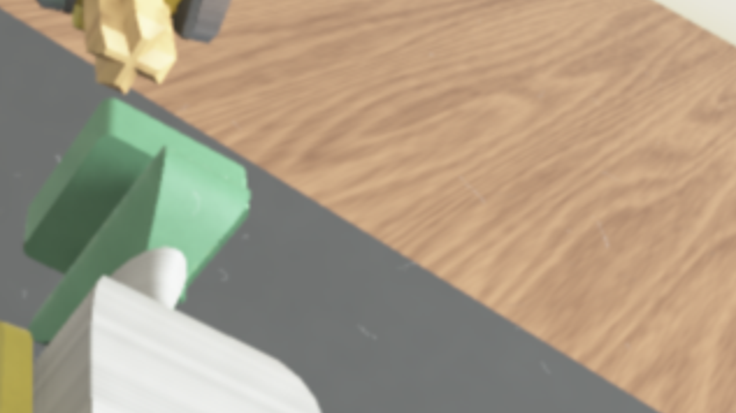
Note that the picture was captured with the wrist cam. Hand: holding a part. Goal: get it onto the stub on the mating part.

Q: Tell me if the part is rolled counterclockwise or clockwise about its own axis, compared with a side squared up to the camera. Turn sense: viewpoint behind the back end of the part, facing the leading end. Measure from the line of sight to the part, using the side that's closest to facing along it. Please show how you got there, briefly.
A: Across its leading end, its midline runs from (63, 155) to (202, 226)
Square to the camera, that would run from (52, 190) to (216, 192)
So it's rolled about 31° clockwise
Answer: clockwise
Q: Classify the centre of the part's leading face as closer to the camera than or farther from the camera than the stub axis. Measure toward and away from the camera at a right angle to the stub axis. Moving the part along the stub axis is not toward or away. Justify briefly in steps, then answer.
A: Leading end at (134, 191), stub at (131, 62)
Gap along the axis ≈ 22.7 mm
Pushed straight on, it lands at (125, 90)
Its miss has a component of 27.9 px farther from the camera
Scale that way ≈ 6.46 px/mm
Offset = 27.9 / 6.46 = 4.3 mm
Answer: farther
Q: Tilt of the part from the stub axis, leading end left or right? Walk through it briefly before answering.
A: Leading end at (134, 191)
30 mm back along its center line: (130, 356)
If it were straight, that would be at (149, 362)
The difference has a component of 18.4 px left
At about 9.52 px/mm, that's 18.4 / 9.52 = 1.9 mm
Its back end leans asin(1.9 / 30) = 4° that way, so its leading end points right
Answer: right
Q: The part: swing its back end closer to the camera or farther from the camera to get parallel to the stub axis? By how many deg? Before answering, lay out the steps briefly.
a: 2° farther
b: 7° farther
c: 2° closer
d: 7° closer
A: If it were straight, the part would be seen about 37° from end-on
It's seen about 35° from end-on
Its back end leans 37 - 35 = 2° closer to the camera, so its leading end points farther from the camera
Answer: a
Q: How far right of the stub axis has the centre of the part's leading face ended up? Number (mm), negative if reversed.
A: -1.2
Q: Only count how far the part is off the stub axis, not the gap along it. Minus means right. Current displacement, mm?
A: 1.2 mm
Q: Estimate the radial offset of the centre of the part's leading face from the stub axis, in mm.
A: 4.5
